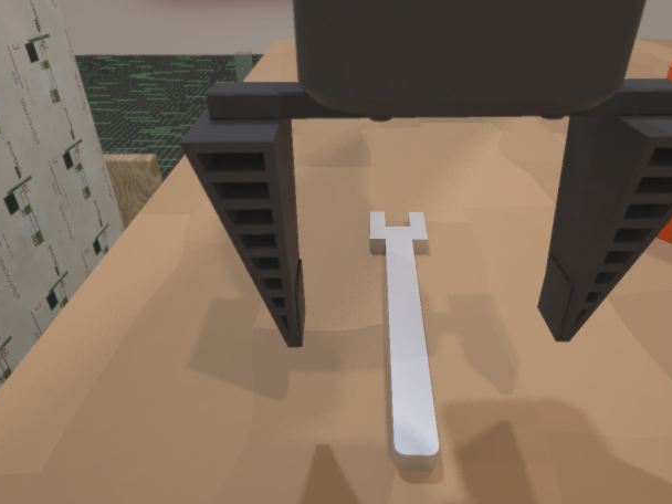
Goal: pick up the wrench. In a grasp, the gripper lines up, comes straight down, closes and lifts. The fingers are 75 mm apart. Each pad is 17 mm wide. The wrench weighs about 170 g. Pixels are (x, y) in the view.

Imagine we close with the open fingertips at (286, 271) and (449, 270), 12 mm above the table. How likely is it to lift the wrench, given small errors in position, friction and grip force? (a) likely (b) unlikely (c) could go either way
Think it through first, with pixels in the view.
Way in: clear.
Between the pads: nothing. They close 4 mm short of it.
Answer: b
